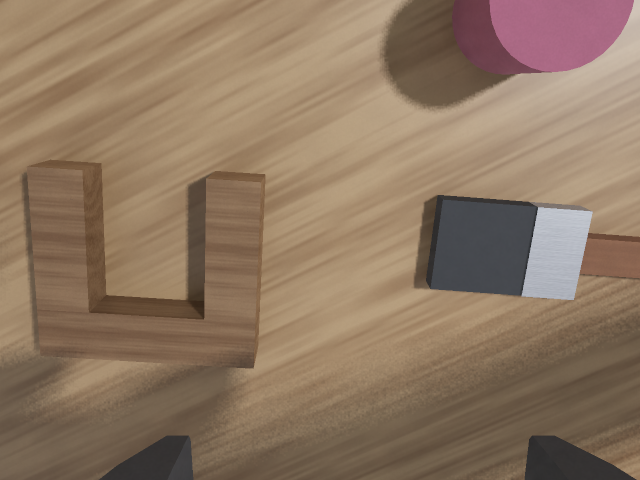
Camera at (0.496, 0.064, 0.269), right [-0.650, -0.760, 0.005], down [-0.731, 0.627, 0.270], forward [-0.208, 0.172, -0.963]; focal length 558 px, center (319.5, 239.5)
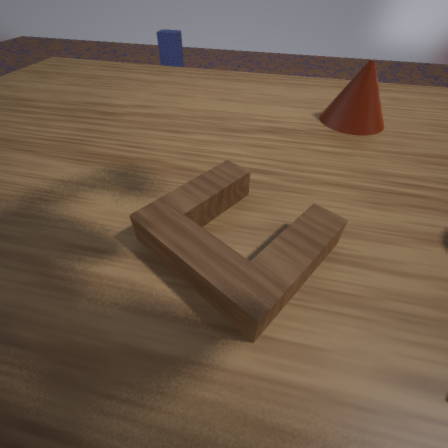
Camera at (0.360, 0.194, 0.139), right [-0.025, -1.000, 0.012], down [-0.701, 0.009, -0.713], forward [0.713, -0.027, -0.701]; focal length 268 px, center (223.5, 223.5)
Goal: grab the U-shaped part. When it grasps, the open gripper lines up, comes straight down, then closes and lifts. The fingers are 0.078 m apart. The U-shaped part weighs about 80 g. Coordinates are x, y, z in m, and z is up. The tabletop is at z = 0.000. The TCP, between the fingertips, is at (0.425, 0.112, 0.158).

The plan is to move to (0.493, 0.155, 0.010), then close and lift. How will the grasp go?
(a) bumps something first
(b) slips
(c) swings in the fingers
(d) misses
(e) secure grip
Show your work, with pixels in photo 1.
Open fingertips: (94, 216) and (258, 216)
Their height above the table: 0.010 m
Way in: a finger hits the U-shaped part at (255, 209).
Answer: a
